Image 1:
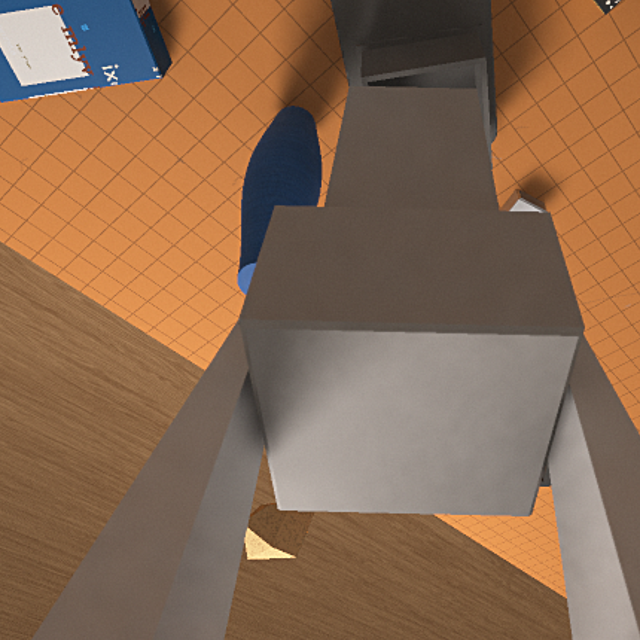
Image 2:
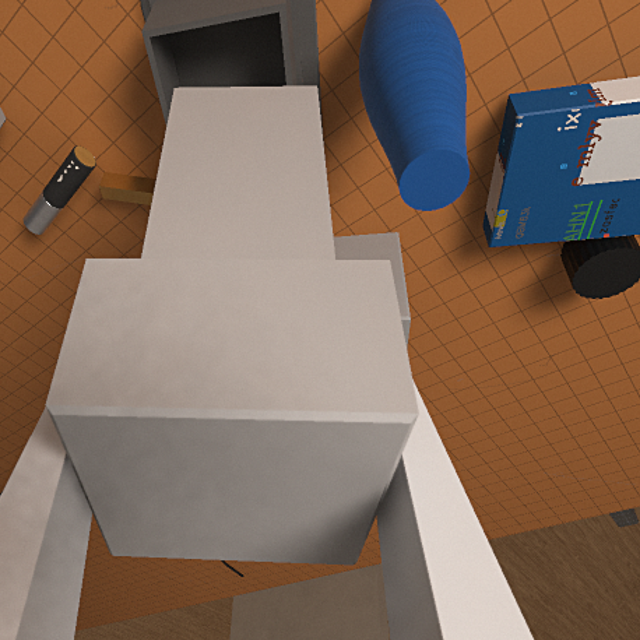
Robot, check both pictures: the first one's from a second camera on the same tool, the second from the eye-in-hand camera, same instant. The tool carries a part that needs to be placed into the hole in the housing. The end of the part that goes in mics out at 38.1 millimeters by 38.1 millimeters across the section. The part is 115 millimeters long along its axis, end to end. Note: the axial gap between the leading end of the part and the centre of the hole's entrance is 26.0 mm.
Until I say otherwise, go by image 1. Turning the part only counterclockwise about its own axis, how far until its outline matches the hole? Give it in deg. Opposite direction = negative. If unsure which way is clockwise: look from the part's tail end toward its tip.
10
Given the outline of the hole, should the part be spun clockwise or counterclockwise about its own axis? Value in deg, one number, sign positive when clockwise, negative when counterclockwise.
-10
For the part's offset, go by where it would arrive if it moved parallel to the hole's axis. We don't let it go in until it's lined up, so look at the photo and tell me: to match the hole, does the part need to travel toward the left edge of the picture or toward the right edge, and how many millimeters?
Toward the right edge, 7.2 mm
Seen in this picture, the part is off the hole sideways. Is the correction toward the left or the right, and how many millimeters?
Toward the right, 7.2 mm
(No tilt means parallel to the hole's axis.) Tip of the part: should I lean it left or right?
Left.
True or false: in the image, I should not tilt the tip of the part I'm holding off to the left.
False
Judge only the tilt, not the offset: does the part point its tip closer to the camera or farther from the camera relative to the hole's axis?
farther
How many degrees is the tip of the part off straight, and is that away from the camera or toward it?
2°, away from the camera
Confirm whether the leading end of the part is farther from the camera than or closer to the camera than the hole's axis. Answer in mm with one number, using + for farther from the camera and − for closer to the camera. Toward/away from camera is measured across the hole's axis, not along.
-6.7
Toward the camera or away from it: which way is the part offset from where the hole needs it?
Toward
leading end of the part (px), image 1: [411, 146]
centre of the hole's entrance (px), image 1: [430, 126]
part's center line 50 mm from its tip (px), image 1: [410, 234]
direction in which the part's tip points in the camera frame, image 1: [0.02, -0.66, 0.75]
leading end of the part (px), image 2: [244, 154]
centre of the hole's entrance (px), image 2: [224, 93]
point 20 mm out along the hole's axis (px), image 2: [218, 125]
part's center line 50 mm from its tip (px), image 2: [239, 266]
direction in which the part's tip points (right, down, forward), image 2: [0.06, -0.81, 0.59]
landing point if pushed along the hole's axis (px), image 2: [250, 112]
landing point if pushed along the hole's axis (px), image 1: [408, 111]
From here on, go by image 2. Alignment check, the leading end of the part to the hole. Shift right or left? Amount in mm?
left, 9.0 mm
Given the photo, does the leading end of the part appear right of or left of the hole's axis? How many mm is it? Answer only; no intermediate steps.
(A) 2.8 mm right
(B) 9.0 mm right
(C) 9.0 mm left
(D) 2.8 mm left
B
